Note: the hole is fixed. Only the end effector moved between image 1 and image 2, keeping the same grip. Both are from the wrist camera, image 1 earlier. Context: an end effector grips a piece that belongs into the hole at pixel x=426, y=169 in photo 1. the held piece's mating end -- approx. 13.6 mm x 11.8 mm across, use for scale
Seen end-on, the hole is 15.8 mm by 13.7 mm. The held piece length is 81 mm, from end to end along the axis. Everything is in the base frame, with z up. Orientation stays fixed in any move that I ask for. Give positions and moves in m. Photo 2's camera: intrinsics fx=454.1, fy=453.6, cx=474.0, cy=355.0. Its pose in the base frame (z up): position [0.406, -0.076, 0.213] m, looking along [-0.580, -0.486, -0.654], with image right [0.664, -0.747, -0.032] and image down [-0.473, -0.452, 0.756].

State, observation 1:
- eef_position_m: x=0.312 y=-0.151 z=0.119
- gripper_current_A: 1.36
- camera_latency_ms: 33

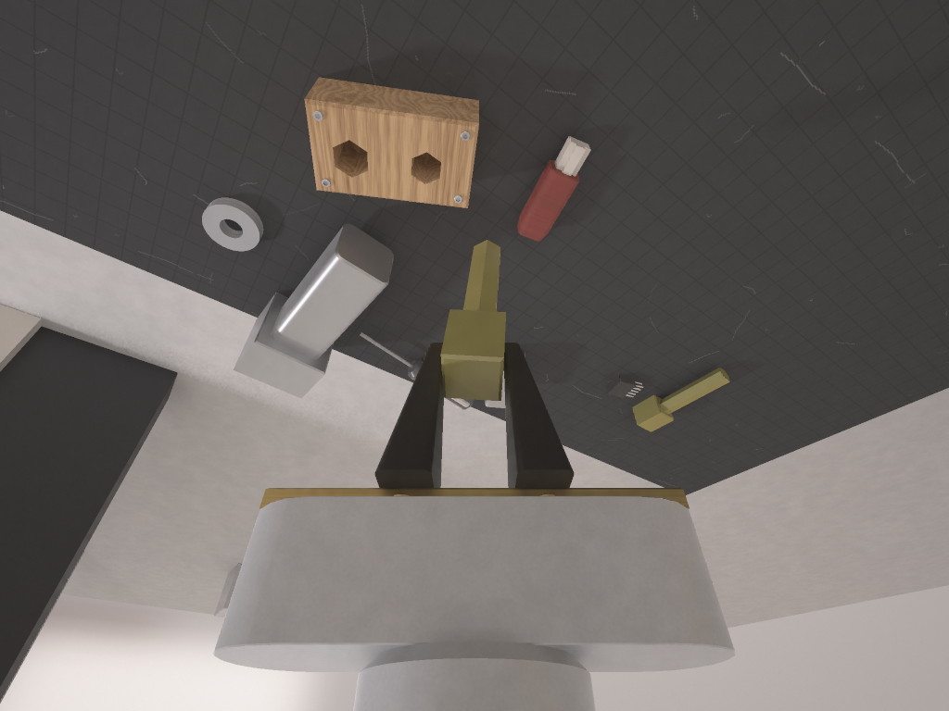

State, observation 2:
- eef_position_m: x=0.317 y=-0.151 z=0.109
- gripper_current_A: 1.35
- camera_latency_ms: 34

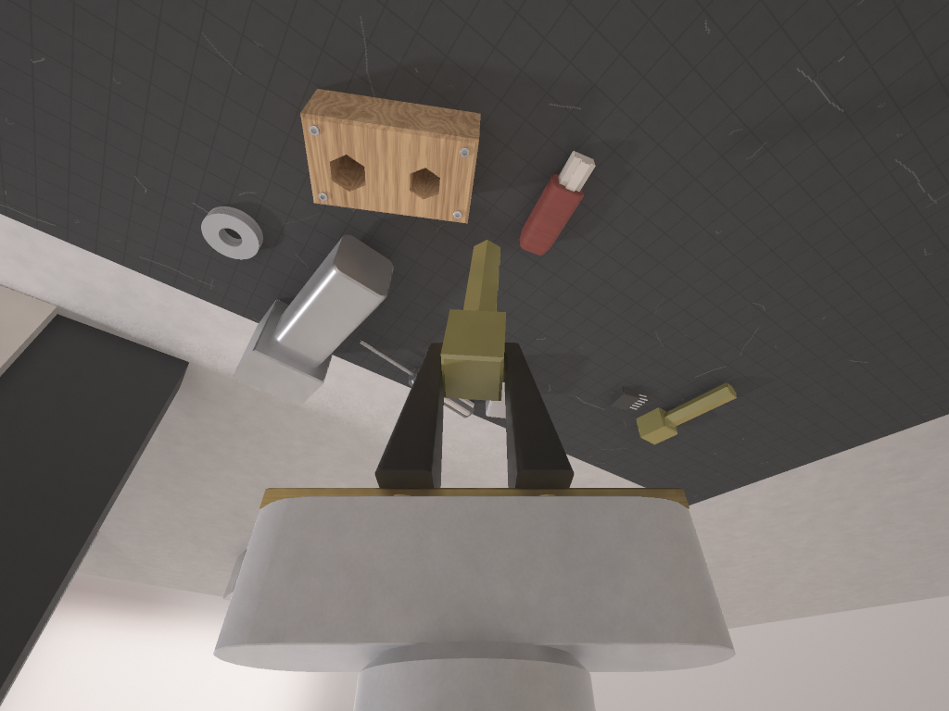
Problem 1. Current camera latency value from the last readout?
34 ms

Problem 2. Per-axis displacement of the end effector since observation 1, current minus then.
x=0.005 y=0.000 z=-0.010
